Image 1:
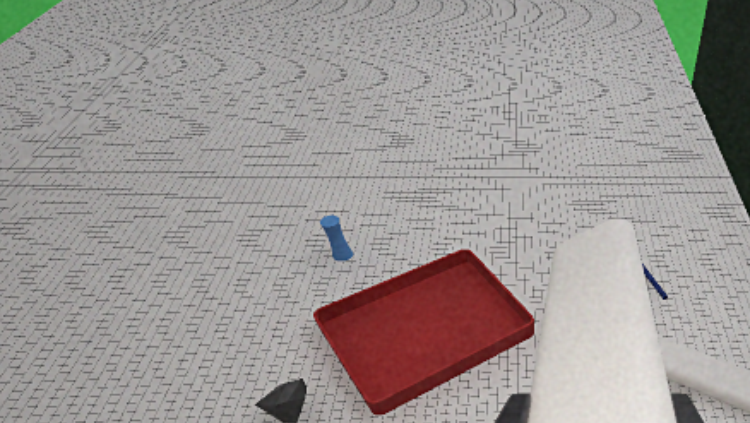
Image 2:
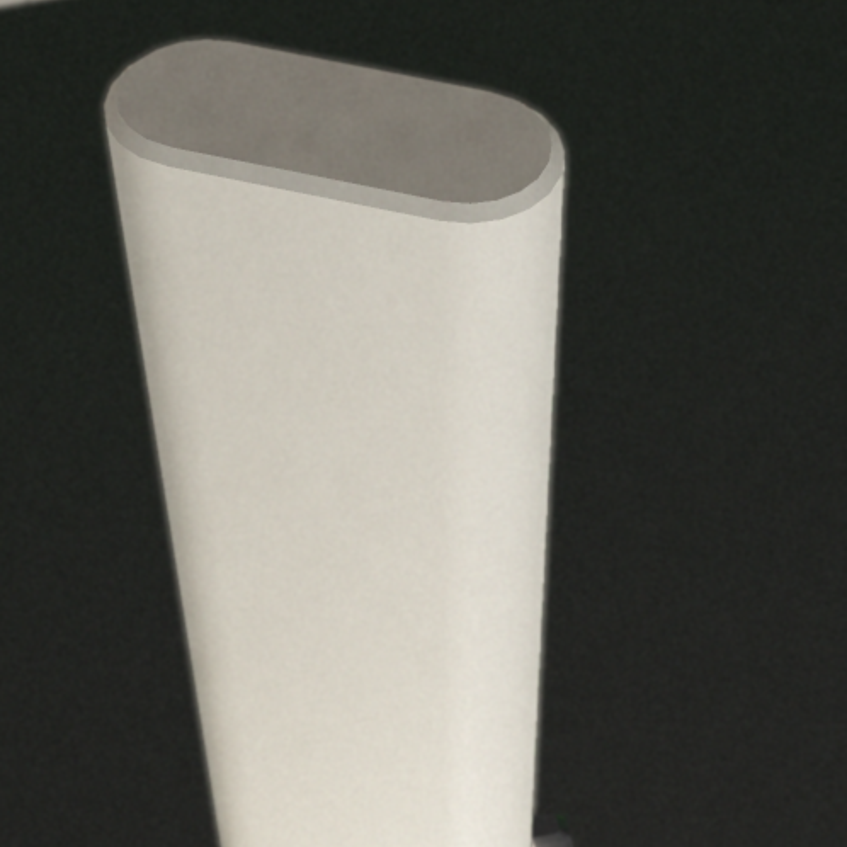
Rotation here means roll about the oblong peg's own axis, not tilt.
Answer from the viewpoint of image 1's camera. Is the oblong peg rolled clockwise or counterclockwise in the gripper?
counterclockwise
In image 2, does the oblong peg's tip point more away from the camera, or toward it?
toward
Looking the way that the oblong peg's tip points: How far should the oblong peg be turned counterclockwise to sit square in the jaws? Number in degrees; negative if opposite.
-25
